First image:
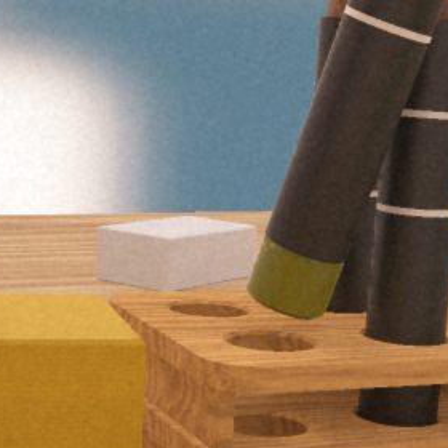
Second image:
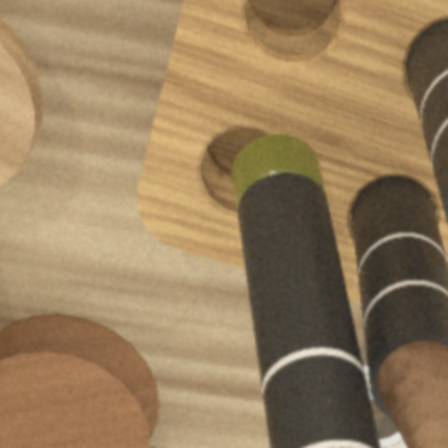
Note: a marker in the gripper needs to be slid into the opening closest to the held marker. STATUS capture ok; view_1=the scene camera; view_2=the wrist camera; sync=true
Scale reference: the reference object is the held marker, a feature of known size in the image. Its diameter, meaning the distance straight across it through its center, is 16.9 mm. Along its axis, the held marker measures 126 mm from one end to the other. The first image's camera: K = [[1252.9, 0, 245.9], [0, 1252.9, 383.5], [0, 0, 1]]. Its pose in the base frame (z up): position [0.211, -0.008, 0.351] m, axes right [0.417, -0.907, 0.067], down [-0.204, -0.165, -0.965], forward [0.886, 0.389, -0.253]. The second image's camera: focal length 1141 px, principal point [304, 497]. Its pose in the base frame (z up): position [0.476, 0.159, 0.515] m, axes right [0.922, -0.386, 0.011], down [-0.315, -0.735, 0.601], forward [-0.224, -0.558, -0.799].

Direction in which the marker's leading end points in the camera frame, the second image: [-0.12, -0.79, 0.61]
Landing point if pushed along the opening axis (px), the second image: [275, 156]
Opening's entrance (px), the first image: [270, 340]
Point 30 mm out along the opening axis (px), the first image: [281, 188]
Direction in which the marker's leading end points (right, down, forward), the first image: [-0.33, 0.88, 0.35]
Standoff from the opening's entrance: 6.4 mm
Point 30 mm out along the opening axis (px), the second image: [239, 236]
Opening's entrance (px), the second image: [244, 172]
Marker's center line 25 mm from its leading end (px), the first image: [326, 188]
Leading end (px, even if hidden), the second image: [275, 168]
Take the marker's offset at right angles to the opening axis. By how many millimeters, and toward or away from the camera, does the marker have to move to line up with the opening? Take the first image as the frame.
6.6 mm toward the camera.
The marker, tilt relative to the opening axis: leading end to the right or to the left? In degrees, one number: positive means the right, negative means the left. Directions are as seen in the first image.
-15
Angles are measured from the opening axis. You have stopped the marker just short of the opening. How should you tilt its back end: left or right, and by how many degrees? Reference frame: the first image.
Left, 15°
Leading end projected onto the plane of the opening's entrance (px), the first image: [281, 334]
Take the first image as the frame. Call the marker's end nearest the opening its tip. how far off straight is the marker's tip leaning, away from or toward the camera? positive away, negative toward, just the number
+6°
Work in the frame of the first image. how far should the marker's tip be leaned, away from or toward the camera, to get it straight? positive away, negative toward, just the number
-6°
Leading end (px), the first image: [283, 303]
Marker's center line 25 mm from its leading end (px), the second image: [290, 254]
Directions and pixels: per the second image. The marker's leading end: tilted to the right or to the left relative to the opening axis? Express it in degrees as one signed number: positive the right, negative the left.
-8
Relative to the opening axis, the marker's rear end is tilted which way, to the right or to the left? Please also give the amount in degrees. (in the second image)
8° right
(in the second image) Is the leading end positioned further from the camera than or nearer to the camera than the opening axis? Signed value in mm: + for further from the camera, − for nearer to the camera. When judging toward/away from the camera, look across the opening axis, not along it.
-3.7
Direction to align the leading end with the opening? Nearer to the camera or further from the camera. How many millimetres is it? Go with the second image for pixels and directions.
3.7 mm further
